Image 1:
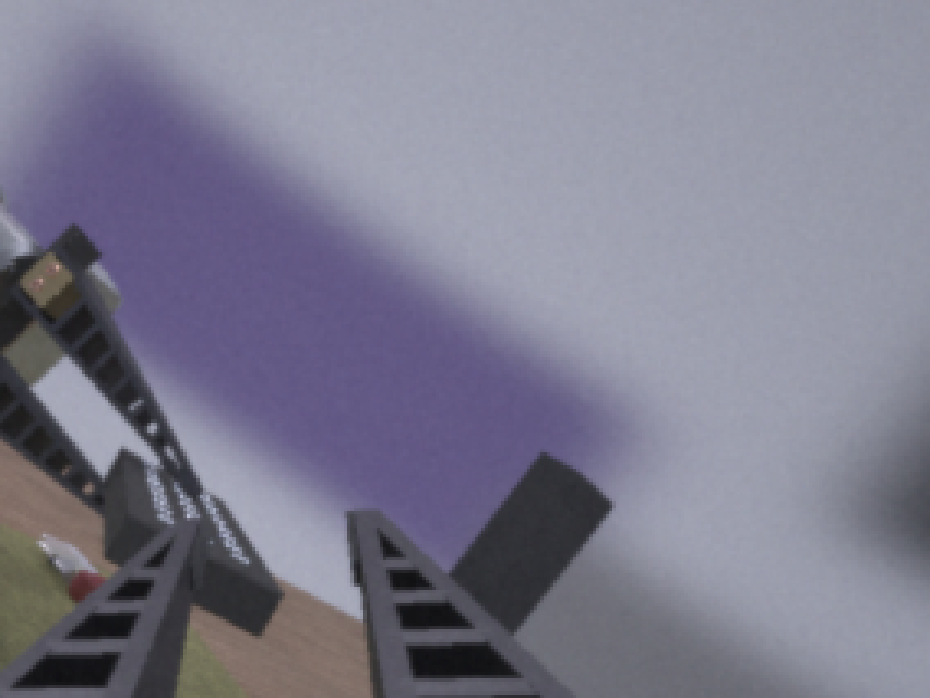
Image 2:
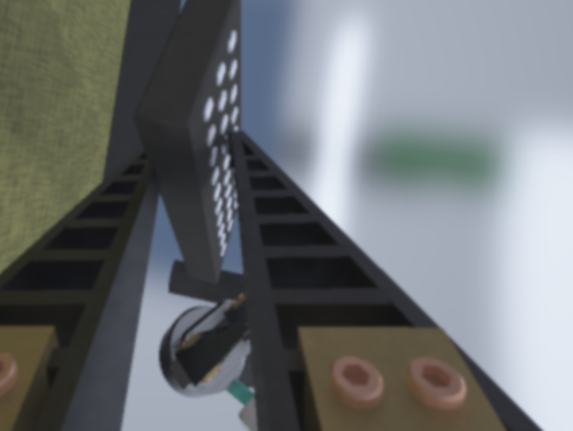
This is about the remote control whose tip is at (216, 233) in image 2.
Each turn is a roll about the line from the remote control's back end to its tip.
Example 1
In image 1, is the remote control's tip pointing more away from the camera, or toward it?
Toward
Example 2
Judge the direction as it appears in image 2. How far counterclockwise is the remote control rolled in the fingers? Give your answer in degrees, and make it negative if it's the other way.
-18
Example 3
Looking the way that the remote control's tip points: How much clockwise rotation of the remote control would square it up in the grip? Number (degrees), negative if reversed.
-18
